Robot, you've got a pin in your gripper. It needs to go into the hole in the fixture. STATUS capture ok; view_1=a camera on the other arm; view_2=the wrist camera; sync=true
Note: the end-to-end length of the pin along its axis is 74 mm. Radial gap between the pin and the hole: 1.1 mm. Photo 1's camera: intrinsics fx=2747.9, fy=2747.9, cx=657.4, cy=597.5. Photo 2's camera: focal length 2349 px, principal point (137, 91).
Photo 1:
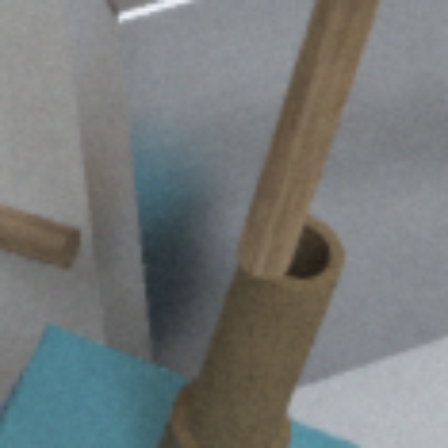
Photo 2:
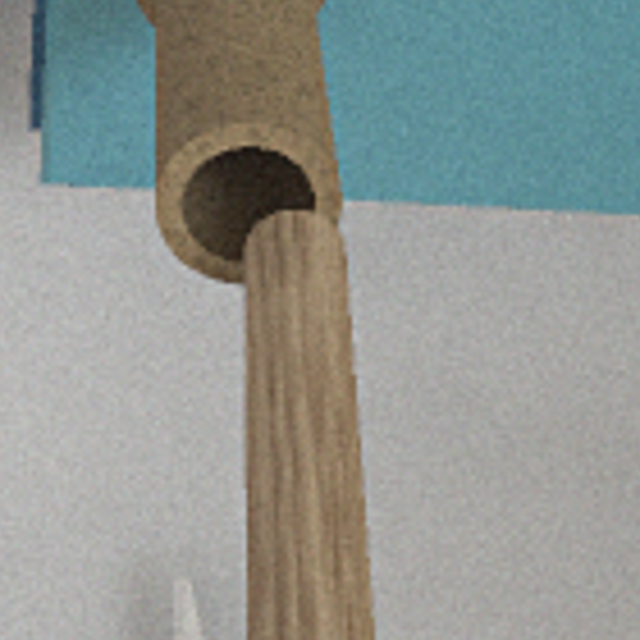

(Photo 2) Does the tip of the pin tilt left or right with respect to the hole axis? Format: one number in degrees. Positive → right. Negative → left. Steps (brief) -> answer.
Tip at (295, 253)
30 mm back along its center line: (306, 546)
If it were straight, that would be at (324, 539)
The difference has a component of 18.4 px left
At about 18.37 px/mm, that's 18.4 / 18.37 = 1.0 mm
Its rear end leans asin(1.0 / 30) = 2° that way, so its tip points right
=> 2
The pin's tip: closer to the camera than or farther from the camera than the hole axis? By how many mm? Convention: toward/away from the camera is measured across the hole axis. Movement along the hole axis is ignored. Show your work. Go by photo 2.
Photo 2: tip at (295, 253), hole at (248, 205)
Photo 1: tip at (263, 257), hole at (295, 250)
Let g be the gap along the axis, d the offset away from photo 2's camera, and s the offset to the right in photo 2
s ≈ 2.8 mm
In photo 2 it looks 3.3 mm out along the axis: 0.5 g + 0.86 d - 0.02 s = 3.3
In photo 1 it looks -2.3 mm out along the axis: 0.65 g - 0.1 d - 0.75 s = -2.3
Solving: g = 0.3 mm, d = 3.7 mm
=> 3.7 mm farther
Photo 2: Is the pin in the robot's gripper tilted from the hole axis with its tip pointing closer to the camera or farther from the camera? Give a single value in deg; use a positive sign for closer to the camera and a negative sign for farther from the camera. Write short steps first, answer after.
If it were straight, the pin would be seen about 31° from end-on
It's seen about 32° from end-on
Its rear end leans 32 - 31 = 1° farther from the camera, so its tip points closer to the camera
=> 1
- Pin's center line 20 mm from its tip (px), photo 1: (299, 147)
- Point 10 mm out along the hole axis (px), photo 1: (314, 198)
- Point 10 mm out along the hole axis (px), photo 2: (254, 287)
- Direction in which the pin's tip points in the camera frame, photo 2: [0.04, -0.47, 0.88]
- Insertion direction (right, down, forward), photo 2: [0.01, -0.46, 0.89]
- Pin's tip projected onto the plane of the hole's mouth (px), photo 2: (295, 251)
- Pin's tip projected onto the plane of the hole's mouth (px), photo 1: (262, 259)
